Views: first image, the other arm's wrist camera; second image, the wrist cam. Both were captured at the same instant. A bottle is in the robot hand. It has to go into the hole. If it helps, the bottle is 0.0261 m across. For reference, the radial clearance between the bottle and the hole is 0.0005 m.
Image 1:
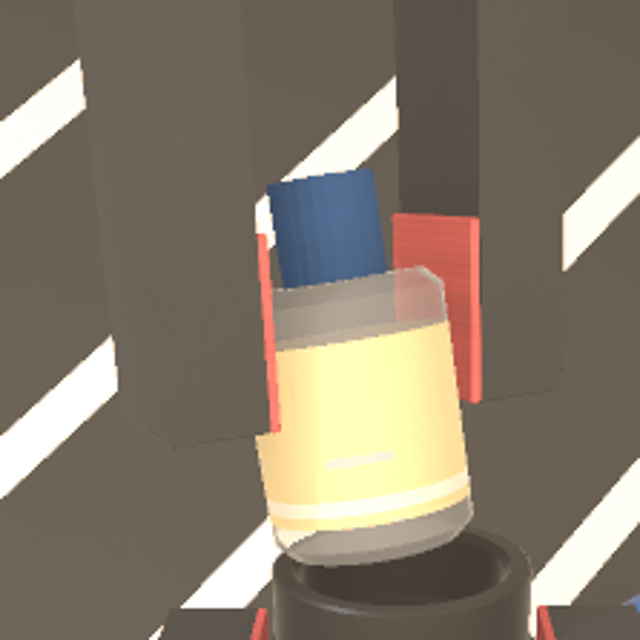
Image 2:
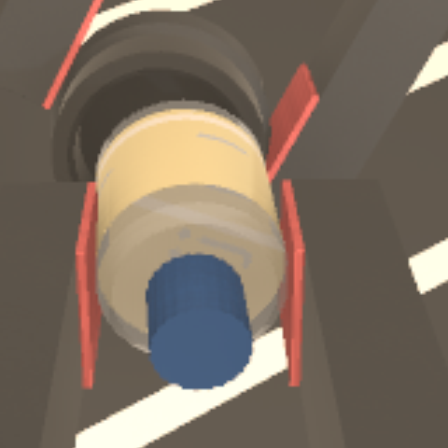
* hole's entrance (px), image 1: (401, 562)
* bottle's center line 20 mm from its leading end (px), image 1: (352, 388)
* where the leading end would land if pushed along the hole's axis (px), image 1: (376, 564)
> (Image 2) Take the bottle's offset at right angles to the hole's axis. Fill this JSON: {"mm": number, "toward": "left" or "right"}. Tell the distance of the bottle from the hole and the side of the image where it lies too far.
{"mm": 3.3, "toward": "right"}
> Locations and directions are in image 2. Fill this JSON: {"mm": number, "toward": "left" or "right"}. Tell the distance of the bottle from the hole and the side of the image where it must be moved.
{"mm": 3.3, "toward": "left"}
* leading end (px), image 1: (375, 541)
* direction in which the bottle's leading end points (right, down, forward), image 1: [0.15, 0.95, 0.28]
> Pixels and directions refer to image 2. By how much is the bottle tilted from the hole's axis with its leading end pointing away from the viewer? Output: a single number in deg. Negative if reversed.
-9.6
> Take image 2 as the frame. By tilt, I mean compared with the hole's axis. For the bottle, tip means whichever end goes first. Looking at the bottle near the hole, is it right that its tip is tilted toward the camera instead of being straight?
Yes
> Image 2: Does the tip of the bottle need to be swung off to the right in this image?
Yes.
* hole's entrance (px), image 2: (158, 157)
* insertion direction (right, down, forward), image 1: [0.02, 0.91, 0.40]
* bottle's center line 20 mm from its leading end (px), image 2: (187, 239)
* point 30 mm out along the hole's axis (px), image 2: (154, 231)
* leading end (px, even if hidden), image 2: (179, 169)
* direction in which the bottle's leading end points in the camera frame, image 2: [-0.04, -0.53, 0.84]
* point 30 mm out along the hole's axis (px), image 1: (399, 332)
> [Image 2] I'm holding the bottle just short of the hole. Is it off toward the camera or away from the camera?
It's off away from the camera.
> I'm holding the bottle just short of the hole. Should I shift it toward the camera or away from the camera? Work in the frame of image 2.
I should shift it toward the camera.
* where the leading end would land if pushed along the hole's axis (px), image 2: (179, 162)
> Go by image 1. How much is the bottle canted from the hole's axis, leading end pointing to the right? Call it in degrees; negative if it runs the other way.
+7.7
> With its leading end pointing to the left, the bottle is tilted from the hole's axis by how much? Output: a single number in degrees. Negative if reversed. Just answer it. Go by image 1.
-7.7
